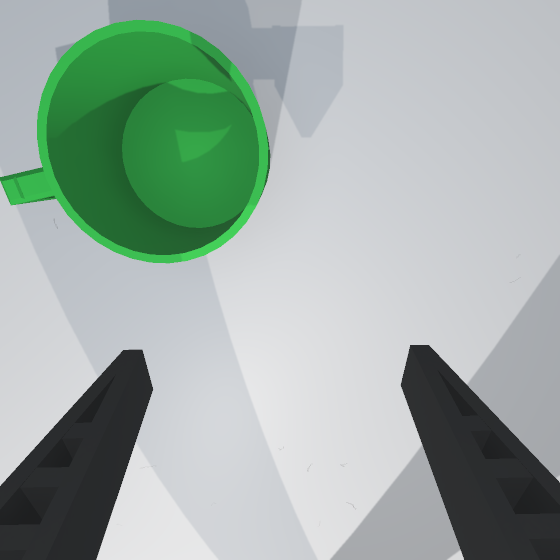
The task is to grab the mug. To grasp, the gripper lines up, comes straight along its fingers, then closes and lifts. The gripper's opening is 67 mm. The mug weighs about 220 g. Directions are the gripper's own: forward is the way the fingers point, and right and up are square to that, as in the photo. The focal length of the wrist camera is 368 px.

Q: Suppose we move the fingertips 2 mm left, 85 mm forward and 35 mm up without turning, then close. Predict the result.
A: It's held firmly, and lifts cleanly.
